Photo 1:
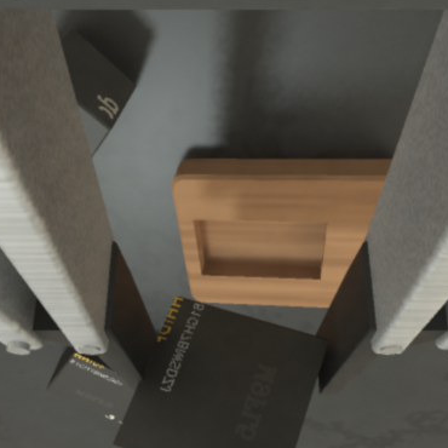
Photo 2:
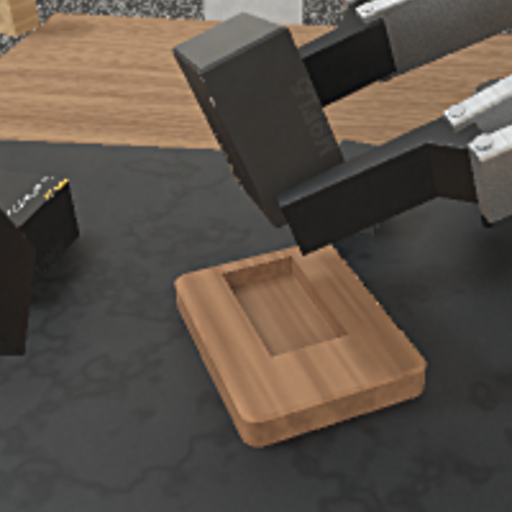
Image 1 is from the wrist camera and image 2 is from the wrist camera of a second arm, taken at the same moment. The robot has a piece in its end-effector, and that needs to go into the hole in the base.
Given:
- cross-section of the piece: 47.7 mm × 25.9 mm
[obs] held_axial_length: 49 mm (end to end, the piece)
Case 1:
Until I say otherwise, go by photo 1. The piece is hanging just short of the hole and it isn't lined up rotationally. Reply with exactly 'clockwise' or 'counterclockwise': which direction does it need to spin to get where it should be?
counterclockwise
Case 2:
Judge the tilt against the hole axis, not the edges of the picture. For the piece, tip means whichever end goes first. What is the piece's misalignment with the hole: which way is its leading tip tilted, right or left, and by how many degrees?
Right, 11 degrees
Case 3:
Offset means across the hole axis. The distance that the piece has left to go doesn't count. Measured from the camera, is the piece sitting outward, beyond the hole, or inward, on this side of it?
Inward
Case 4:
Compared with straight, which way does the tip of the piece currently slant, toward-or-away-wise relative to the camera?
Toward the camera
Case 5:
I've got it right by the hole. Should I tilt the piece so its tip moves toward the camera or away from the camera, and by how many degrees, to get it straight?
Tip away from the camera, 20°
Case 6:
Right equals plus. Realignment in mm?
-1.3 mm
